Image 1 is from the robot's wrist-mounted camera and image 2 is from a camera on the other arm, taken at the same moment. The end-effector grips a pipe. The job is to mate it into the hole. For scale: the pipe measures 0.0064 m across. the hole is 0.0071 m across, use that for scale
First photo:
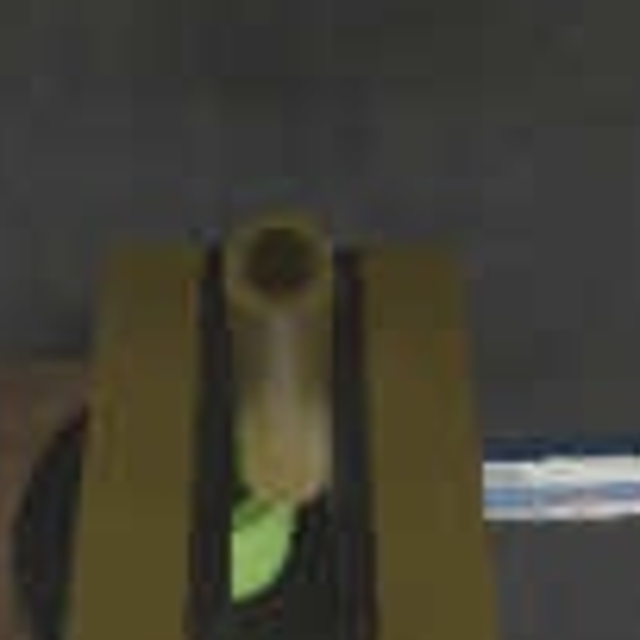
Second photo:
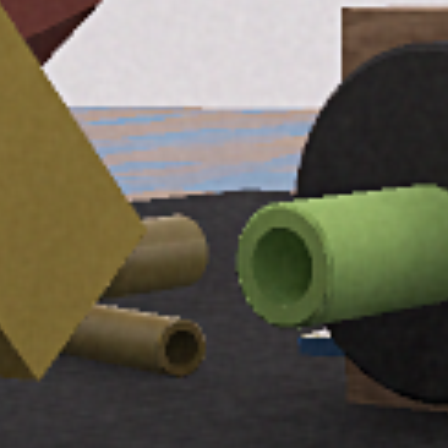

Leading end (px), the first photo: (285, 464)
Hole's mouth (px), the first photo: (216, 466)
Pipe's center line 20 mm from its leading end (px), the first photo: (283, 387)
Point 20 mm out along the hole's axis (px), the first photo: (209, 393)
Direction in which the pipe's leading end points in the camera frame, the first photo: [0.01, 0.32, 0.95]
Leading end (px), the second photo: (180, 251)
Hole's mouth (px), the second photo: (282, 266)
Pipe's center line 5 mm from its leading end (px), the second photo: (142, 256)
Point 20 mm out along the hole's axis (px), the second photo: (128, 289)
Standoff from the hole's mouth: 7.6 mm
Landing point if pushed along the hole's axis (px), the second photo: (237, 243)
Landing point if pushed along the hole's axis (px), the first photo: (285, 489)

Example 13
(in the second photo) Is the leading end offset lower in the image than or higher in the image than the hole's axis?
Higher

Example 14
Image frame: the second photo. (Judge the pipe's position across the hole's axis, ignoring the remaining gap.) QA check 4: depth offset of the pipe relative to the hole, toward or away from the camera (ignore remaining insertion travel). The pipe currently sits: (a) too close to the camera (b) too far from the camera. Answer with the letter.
b

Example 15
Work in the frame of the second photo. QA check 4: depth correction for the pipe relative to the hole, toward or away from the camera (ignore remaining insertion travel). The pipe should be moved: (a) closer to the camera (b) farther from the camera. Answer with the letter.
a
